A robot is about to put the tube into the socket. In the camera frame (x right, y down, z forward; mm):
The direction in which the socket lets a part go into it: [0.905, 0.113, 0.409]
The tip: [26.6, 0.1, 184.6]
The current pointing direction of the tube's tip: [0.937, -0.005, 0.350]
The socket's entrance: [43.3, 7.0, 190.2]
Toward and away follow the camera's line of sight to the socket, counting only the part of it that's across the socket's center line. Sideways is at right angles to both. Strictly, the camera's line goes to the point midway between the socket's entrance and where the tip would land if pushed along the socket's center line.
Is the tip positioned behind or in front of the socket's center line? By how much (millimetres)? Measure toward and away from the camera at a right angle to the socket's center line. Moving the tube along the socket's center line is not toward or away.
behind, 2.0 mm

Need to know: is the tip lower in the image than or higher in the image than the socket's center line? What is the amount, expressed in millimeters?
higher, 4.8 mm

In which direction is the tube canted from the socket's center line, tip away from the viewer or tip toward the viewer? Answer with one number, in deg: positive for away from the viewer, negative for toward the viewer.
-3.5

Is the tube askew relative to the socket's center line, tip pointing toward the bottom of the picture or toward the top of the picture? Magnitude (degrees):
up, 6.9 degrees
